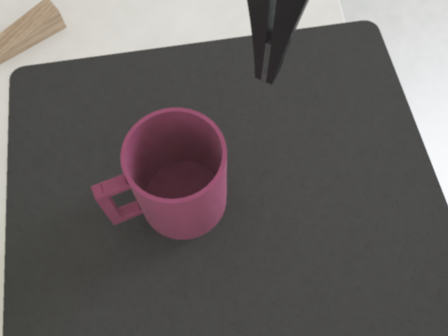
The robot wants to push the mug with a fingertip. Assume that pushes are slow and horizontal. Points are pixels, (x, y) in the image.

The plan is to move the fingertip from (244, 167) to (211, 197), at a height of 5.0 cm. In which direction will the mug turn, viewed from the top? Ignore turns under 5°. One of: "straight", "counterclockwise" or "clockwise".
clockwise
